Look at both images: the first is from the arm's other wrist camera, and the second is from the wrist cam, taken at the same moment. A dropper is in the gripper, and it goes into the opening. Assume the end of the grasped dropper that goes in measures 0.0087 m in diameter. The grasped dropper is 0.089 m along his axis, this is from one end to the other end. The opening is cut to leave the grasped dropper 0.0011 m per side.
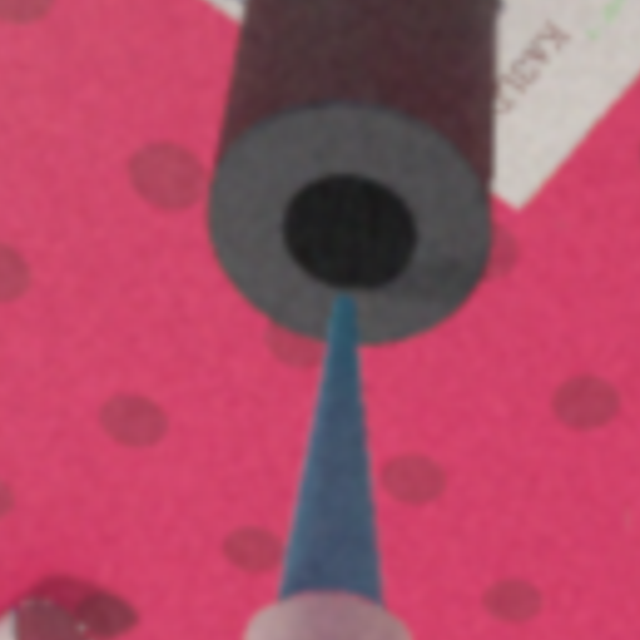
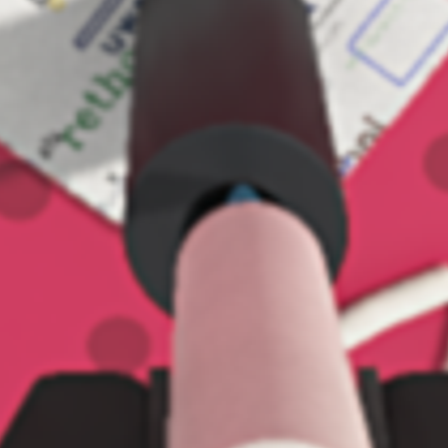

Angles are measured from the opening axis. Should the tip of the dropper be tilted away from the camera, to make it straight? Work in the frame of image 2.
No
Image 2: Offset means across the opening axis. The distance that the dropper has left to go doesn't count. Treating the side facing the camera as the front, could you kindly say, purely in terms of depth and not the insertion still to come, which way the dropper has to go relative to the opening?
Toward the back
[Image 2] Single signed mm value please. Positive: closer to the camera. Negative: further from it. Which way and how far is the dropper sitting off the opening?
5.1
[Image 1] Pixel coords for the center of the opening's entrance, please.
[349, 233]
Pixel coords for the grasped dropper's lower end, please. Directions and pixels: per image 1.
[345, 302]
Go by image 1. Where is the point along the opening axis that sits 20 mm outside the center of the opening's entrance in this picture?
[332, 396]
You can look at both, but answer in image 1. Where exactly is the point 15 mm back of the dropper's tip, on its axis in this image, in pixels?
[338, 453]
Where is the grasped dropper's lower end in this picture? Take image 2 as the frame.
[242, 193]
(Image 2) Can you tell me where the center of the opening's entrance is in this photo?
[235, 233]
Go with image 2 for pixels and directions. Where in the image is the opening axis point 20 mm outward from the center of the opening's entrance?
[242, 334]
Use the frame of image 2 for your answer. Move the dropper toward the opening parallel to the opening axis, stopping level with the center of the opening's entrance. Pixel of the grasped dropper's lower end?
[242, 185]
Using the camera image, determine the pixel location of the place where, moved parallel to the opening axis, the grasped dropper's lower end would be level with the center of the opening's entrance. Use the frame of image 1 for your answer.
[346, 287]
